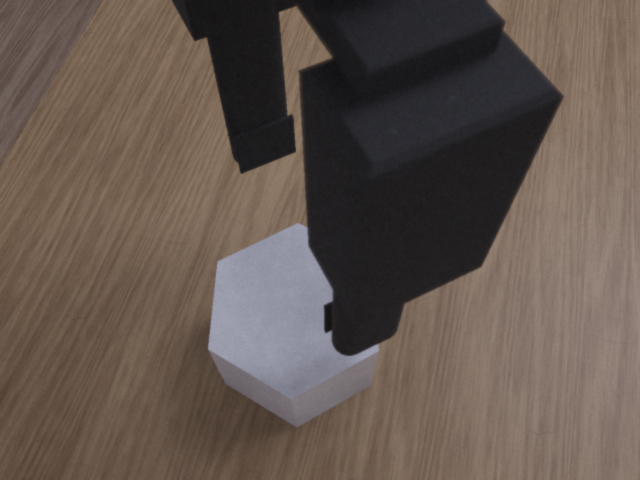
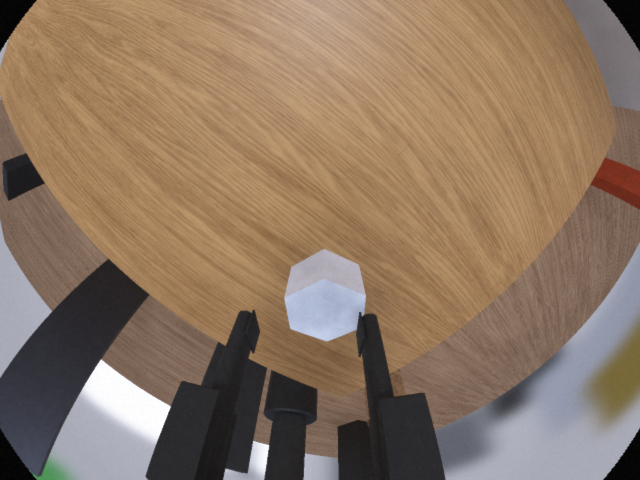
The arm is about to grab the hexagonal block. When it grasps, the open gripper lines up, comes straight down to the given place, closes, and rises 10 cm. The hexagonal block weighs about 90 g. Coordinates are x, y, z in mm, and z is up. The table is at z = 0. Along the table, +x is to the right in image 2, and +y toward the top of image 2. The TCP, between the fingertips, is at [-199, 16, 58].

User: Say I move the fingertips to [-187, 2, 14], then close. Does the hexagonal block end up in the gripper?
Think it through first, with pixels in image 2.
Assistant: Open fingertips: [286, 293] and [363, 294]
Their height above the table: 14 mm
Way in: clear.
The fingers overlap it by 25 mm from their tips.
Width at the pads: 54 mm
Once gripped, the pads press on it head-on.
Weight: about 90 g
Center of mass: [325, 296], 3 mm horizontally from the middle of where it's gripped
The pads can hold that.
Answer: Yes.
